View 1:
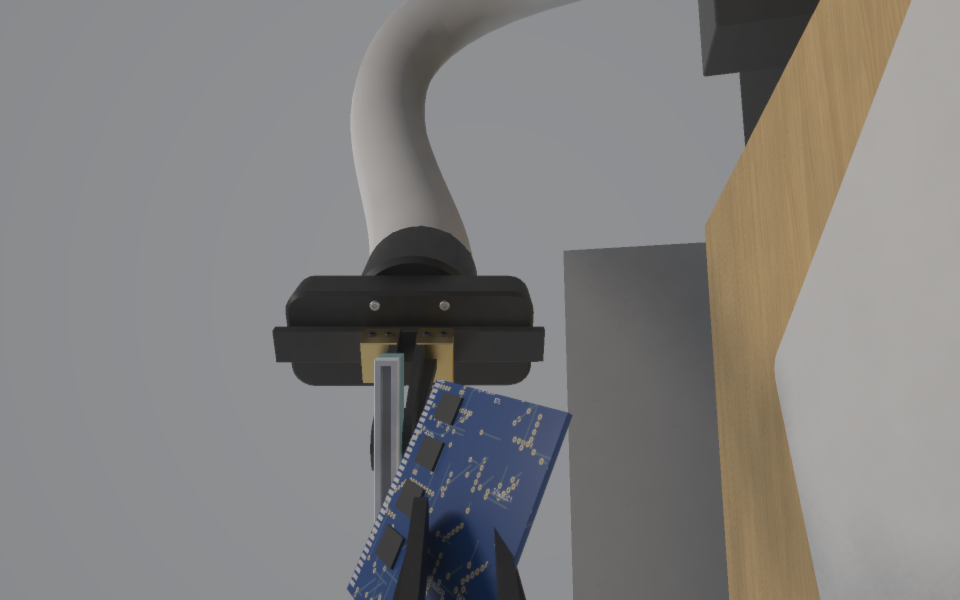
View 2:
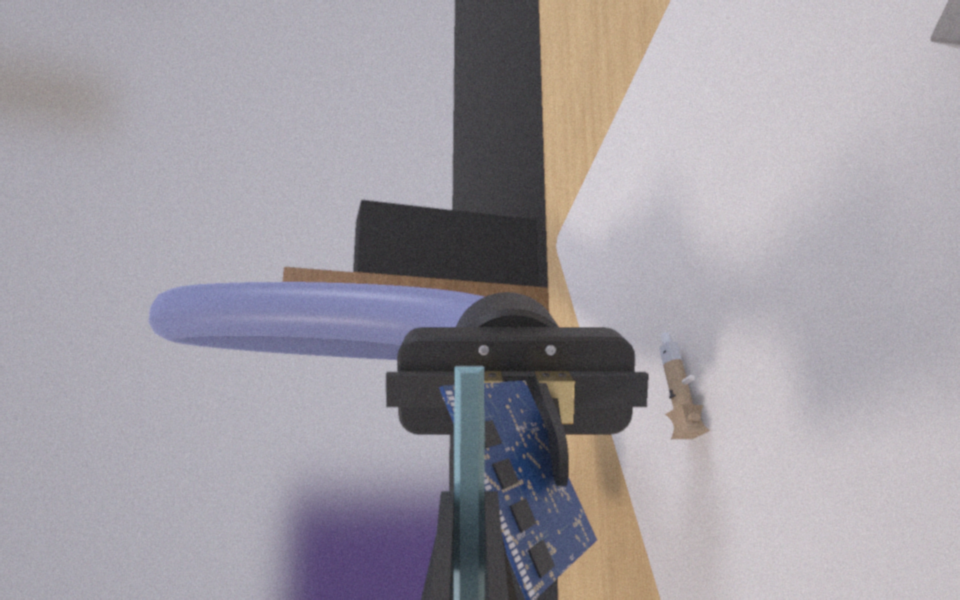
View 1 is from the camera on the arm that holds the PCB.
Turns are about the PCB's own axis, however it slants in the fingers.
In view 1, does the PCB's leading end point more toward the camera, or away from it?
Away
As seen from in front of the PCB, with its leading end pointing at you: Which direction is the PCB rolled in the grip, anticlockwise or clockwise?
Anticlockwise
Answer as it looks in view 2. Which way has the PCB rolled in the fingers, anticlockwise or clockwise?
Anticlockwise
